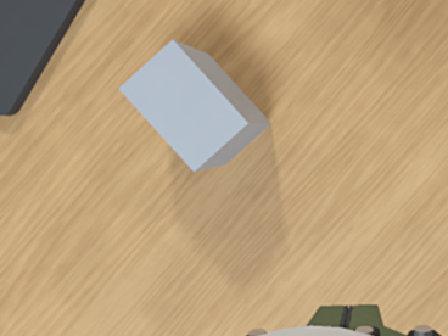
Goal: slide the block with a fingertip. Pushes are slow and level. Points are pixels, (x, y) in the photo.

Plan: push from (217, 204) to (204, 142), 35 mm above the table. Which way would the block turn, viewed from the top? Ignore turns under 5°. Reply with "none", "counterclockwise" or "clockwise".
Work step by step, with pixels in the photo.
In the photo, it goes mostly up.
The center of mass is at (202, 107). Projected to the push's height, it's at (197, 107).
The push's line passes through the center of mass.
Pushing up, through the center of mass, slides it with almost no turn.
Answer: none
